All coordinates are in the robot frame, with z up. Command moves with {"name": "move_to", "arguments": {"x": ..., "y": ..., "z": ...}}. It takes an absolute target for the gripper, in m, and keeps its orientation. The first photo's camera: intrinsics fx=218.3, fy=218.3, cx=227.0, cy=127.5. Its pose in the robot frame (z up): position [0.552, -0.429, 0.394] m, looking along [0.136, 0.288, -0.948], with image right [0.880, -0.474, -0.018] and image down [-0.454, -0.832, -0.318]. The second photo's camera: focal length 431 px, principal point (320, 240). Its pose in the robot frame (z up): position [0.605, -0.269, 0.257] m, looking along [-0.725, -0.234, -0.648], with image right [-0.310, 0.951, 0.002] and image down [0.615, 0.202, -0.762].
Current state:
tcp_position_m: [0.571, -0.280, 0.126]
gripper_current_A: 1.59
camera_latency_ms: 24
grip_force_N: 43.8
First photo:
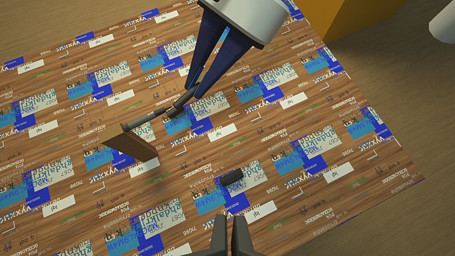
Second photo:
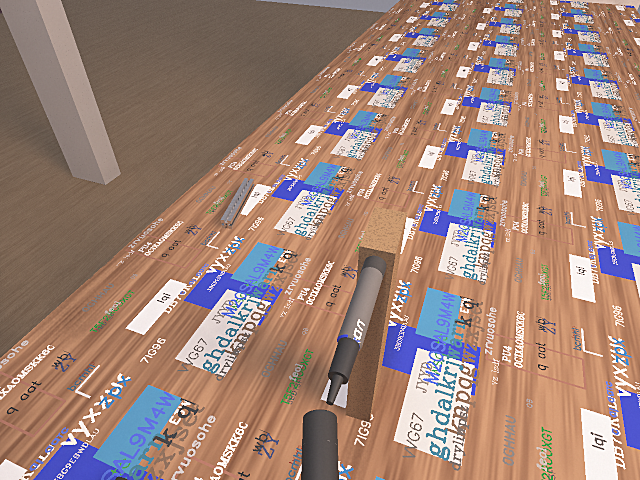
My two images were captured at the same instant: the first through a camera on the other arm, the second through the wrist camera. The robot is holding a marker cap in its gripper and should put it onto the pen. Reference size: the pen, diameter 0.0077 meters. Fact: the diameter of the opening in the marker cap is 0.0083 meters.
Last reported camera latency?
24 ms
